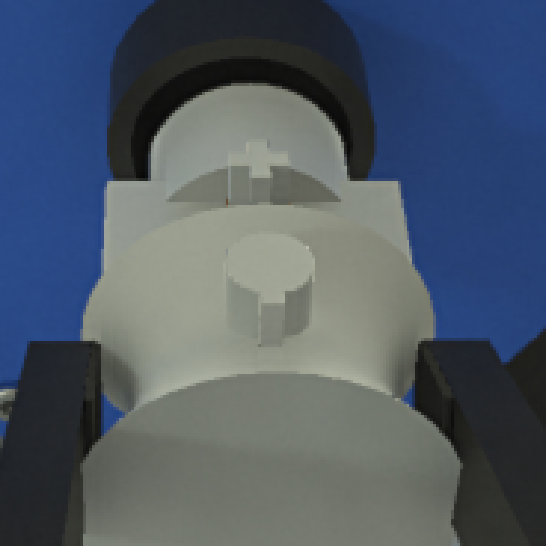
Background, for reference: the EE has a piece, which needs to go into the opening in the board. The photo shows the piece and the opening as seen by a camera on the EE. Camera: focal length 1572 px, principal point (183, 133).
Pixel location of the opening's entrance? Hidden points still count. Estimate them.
(241, 148)
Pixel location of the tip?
(246, 158)
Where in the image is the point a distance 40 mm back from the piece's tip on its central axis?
(266, 473)
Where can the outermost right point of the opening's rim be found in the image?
(352, 141)
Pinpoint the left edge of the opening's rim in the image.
(130, 155)
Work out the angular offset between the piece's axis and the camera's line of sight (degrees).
39°
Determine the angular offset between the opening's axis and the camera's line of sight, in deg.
38°
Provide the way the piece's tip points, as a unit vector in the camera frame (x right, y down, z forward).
[-0.01, -0.61, 0.79]
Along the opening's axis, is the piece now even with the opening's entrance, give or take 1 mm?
Yes
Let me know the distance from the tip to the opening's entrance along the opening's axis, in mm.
0.2 mm
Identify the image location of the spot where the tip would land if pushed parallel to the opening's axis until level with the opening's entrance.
(246, 157)
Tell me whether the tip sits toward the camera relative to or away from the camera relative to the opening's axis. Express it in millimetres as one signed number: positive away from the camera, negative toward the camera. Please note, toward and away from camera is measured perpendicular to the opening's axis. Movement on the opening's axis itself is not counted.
1.1
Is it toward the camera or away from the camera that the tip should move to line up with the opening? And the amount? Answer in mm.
Toward, 1.1 mm
